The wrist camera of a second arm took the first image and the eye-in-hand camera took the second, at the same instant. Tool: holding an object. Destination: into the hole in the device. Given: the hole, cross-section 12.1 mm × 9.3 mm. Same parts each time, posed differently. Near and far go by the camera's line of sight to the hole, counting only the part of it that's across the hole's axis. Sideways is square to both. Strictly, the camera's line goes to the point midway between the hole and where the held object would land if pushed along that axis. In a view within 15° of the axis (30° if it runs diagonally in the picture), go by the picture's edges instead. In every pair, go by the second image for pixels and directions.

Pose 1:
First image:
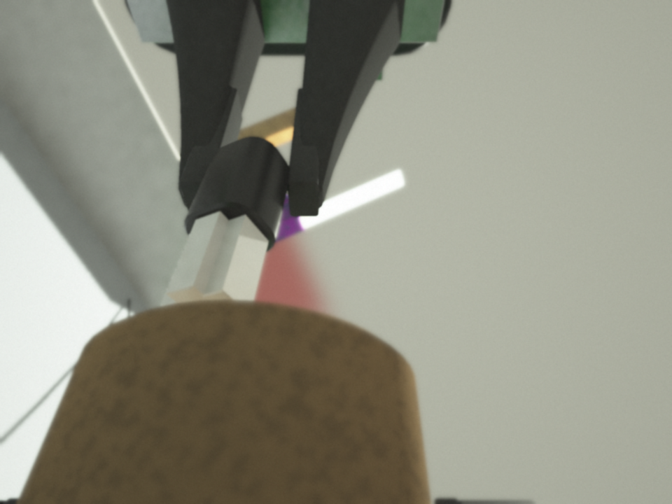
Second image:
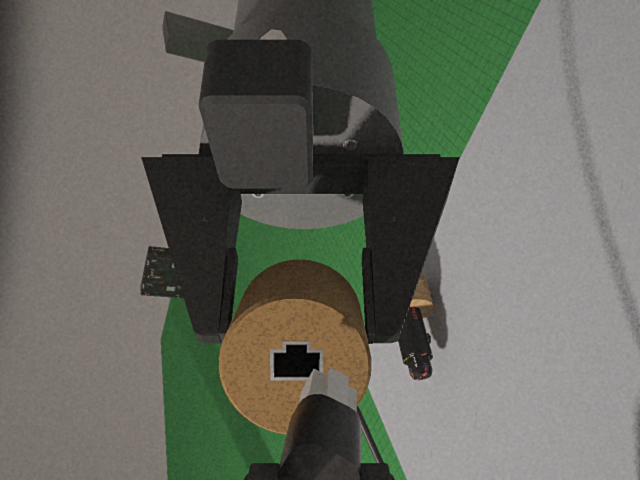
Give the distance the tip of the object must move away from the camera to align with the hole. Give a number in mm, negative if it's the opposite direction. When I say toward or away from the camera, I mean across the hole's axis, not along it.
-0.9

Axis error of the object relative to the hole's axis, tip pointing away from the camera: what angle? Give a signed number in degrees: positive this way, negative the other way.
-0.2

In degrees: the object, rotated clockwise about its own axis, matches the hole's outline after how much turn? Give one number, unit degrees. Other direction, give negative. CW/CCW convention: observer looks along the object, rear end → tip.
-26.8

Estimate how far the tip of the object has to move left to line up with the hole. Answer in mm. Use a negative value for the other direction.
8.4

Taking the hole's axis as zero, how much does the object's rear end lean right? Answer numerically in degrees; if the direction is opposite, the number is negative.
-4.4
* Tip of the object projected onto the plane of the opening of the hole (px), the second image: [328, 369]

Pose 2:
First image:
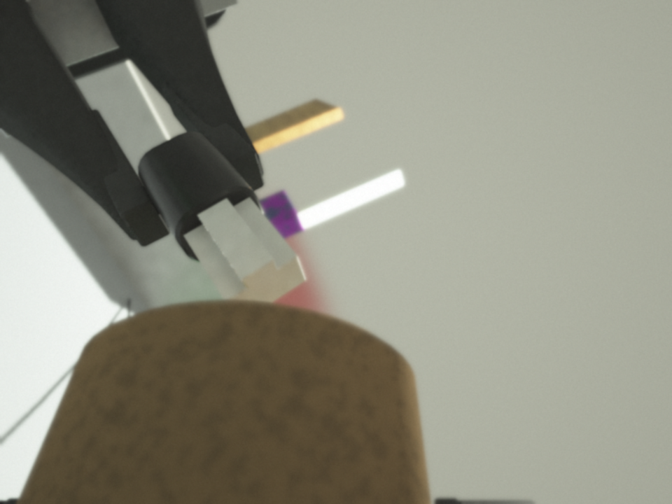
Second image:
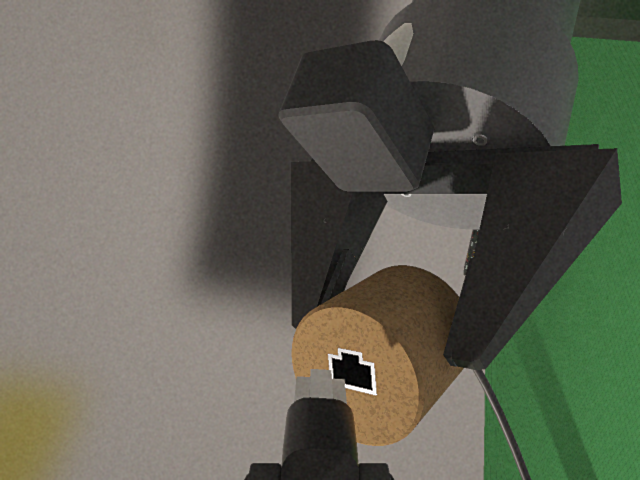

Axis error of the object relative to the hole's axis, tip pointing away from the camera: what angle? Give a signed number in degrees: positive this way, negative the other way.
27.3

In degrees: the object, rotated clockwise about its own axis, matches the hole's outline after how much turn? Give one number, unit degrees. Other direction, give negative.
-9.3

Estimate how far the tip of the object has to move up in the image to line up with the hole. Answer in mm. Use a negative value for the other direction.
-2.0

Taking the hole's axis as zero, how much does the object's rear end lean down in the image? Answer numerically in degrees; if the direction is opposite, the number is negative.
22.1
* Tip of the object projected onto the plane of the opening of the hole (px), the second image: [347, 367]

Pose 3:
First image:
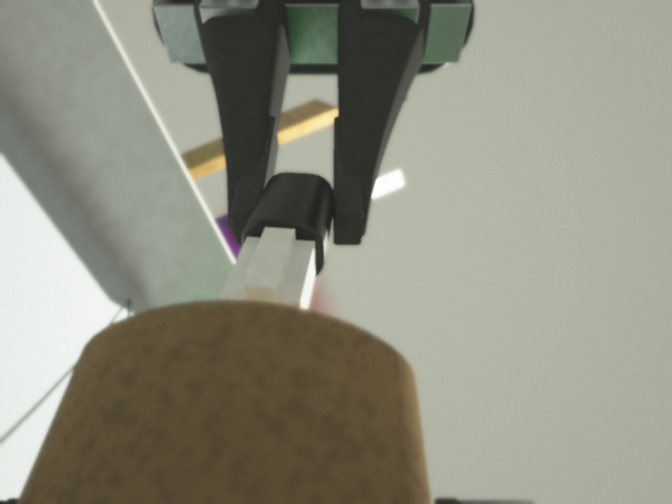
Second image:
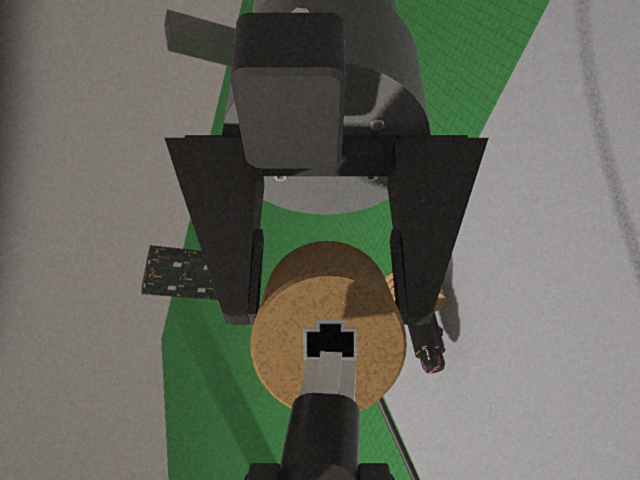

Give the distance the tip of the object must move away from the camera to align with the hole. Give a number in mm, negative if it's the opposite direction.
-1.8

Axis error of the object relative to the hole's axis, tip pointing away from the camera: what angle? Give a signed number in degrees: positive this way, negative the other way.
-12.0

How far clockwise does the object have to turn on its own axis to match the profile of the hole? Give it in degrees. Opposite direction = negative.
0.0

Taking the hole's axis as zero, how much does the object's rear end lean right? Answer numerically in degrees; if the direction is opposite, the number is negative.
-6.3
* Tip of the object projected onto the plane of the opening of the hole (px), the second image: [330, 351]

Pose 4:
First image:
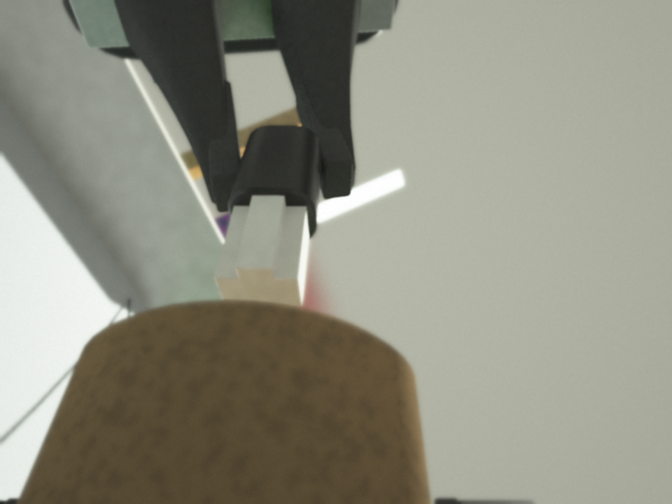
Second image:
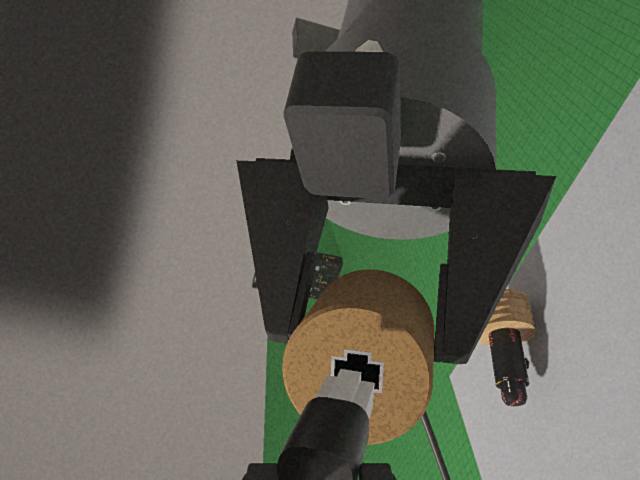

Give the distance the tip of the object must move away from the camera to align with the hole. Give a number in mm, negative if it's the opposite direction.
1.6

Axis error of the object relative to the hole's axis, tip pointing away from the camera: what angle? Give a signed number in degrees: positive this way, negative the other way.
-1.5

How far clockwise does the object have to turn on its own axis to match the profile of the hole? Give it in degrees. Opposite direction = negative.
-1.0

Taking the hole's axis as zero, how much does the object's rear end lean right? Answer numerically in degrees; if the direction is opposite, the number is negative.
-1.4
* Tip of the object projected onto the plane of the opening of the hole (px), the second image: [357, 368]

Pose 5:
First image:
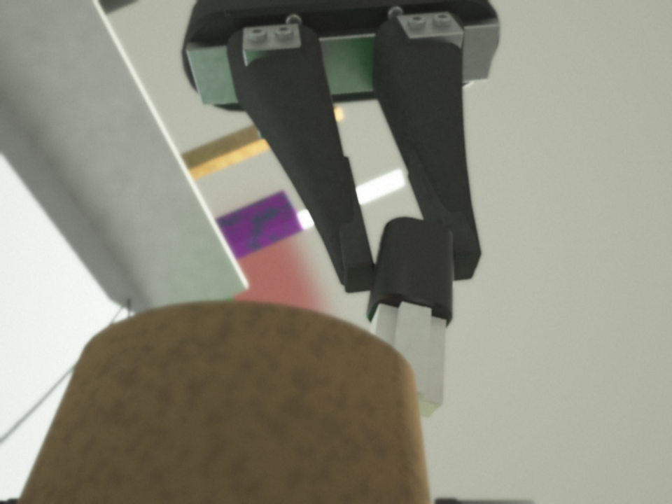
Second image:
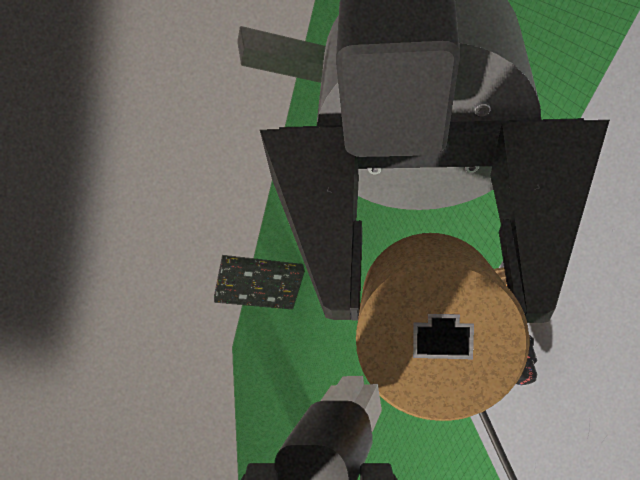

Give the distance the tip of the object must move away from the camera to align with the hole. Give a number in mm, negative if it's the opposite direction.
-12.7

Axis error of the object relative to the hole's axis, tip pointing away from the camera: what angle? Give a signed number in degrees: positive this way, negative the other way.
2.6

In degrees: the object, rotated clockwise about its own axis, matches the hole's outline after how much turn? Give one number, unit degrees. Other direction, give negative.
8.6

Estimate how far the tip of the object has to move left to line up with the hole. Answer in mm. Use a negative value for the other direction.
-21.2

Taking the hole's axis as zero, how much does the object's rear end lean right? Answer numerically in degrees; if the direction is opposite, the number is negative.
-10.9
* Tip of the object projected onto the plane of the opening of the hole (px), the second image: [357, 391]

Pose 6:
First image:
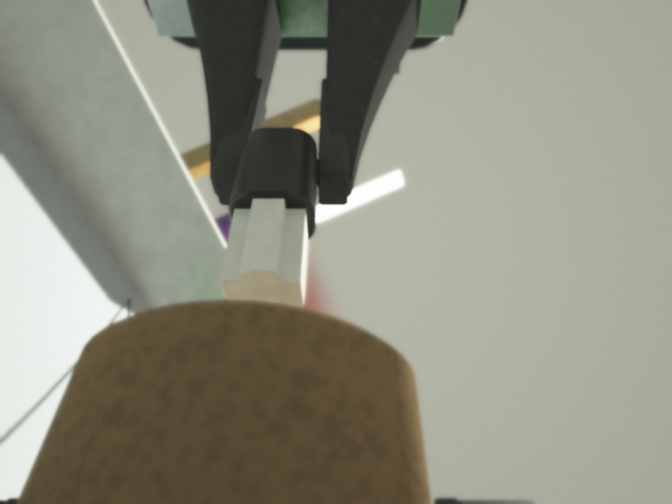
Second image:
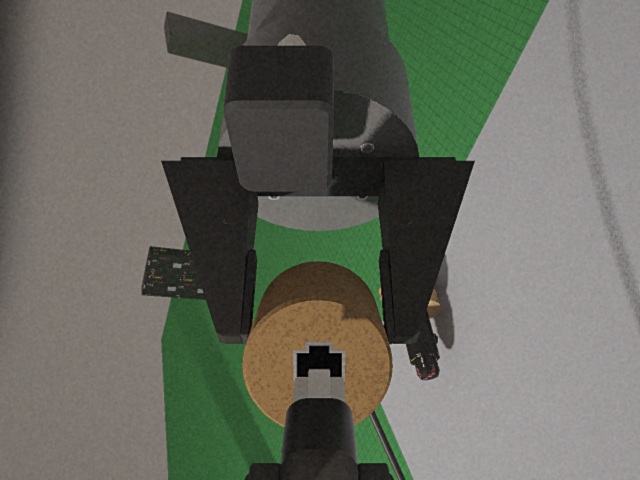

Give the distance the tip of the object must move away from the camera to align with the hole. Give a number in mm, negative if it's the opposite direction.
0.0

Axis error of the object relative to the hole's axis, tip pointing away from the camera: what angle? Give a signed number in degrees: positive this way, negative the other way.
0.0

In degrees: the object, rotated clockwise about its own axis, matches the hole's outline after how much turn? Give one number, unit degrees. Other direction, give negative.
0.0

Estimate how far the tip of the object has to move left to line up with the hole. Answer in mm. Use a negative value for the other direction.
0.0

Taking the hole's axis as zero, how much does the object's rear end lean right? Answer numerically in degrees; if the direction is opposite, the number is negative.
0.0
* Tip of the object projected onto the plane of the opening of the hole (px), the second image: [319, 365]
